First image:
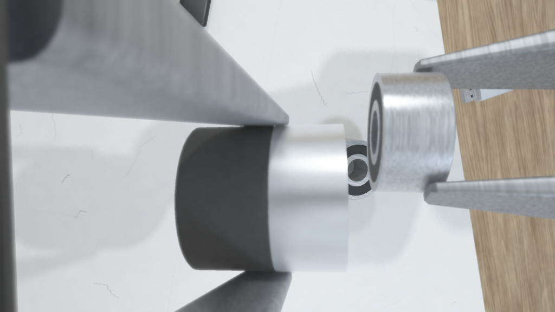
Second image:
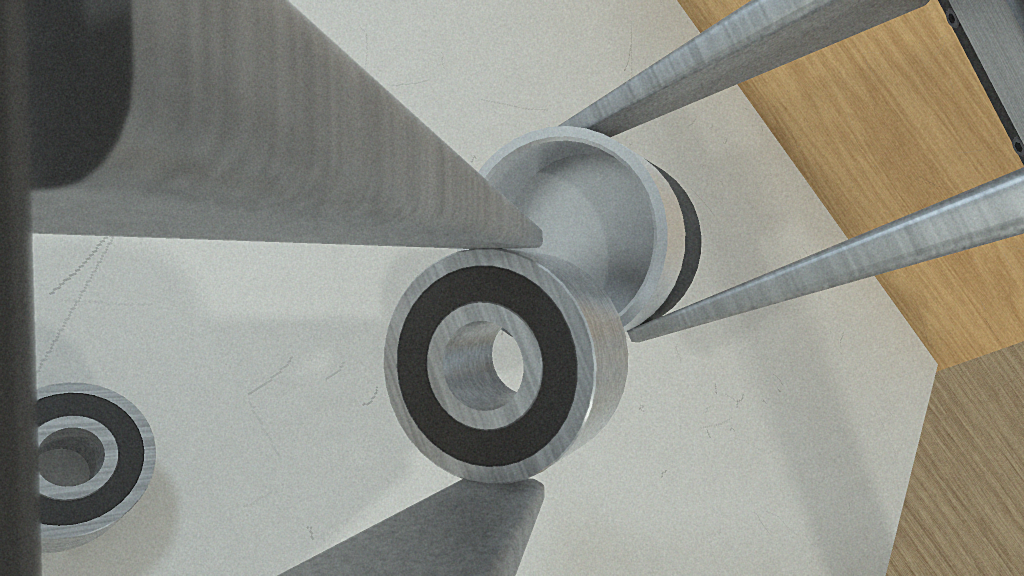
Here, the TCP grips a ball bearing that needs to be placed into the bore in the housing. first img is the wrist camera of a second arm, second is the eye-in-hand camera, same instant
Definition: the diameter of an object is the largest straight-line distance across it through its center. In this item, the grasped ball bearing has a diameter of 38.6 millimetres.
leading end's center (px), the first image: (374, 132)
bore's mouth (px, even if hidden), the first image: (343, 196)
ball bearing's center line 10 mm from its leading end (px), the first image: (405, 133)
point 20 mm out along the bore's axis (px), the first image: (410, 196)
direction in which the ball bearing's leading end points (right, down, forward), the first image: [-0.99, -0.02, 0.10]
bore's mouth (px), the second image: (555, 238)
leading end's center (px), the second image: (527, 355)
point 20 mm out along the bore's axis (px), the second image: (517, 234)
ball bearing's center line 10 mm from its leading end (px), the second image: (505, 360)
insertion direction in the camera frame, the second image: [0.39, -0.03, 0.92]
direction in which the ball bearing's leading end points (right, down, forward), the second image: [0.41, 0.00, 0.91]
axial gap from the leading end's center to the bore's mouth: 11.0 mm
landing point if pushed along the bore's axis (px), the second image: (547, 349)
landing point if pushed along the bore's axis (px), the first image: (340, 133)

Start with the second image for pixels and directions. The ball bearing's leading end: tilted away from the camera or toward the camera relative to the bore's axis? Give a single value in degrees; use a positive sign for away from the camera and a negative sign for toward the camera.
-1

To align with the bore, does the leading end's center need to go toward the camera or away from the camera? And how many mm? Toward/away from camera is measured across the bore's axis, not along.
toward, 4.5 mm

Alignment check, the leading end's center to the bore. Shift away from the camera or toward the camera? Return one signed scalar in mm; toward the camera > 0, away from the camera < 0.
4.5

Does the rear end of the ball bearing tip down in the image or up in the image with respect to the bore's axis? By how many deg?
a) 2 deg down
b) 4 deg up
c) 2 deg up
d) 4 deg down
c

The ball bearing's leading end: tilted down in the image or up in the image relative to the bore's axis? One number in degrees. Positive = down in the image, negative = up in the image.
2

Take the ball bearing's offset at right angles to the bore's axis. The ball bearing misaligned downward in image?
Yes

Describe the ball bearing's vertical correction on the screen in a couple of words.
Move it up
